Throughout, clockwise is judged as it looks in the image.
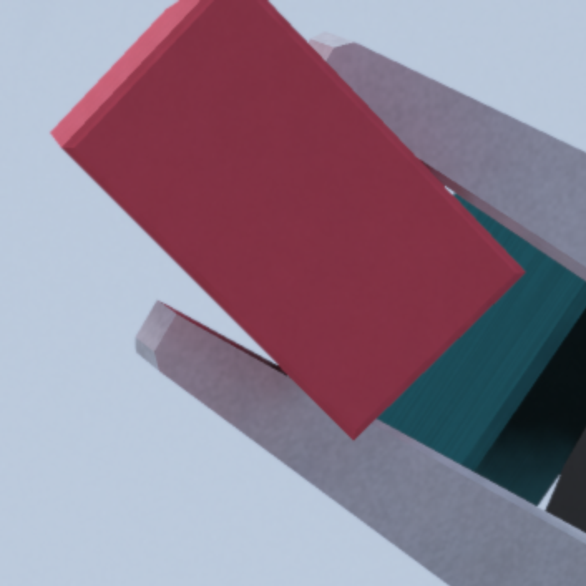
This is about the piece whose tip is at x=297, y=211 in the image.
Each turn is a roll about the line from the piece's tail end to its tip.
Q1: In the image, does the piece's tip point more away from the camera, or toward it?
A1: toward

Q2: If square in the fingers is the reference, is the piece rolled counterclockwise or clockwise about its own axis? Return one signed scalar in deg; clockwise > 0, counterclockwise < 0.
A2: 14.2
